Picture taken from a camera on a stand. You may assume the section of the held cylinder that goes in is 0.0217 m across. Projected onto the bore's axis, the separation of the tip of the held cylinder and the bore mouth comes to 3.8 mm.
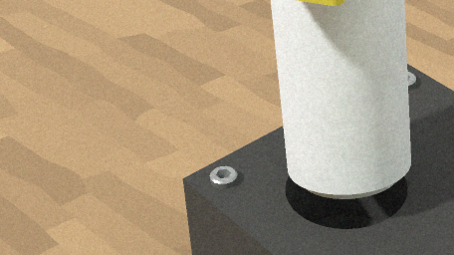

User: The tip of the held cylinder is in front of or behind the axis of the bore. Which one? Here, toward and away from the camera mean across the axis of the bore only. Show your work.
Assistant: Tip at [349, 174], bore at [346, 187]
Gap along the axis ≈ 3.8 mm
Pushed straight in, it lands at [349, 190]
Its miss has a component of 2.3 px toward the viewer
Scale that way ≈ 3.63 px/mm
Offset = 2.3 / 3.63 = 0.6 mm
So: in front
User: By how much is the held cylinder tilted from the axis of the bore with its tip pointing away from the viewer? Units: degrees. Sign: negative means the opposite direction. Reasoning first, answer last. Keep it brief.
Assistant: Tip at [349, 174]
30 mm back along its center line: [338, 15]
If it were straight, that would be at [349, 31]
The difference has a component of 19.6 px away from the viewer
At about 3.35 px/mm, that's 19.6 / 3.35 = 5.9 mm
Its back end leans asin(5.9 / 30) = 11° that way, so its tip points toward the viewer
So: -11
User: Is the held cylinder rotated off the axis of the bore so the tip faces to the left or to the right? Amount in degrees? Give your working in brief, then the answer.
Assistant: Tip at [349, 174]
30 mm back along its center line: [338, 15]
If it were straight, that would be at [349, 31]
The difference has a component of 11.4 px to the left
At about 6.21 px/mm, that's 11.4 / 6.21 = 1.8 mm
Its back end leans asin(1.8 / 30) = 3° that way, so its tip points to the right
So: 3° right
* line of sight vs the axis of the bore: 49°
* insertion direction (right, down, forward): [0.10, 0.75, 0.65]
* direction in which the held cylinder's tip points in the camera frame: [0.14, 0.87, 0.48]
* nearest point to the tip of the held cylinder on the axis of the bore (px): [346, 171]
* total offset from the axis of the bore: 0.9 mm
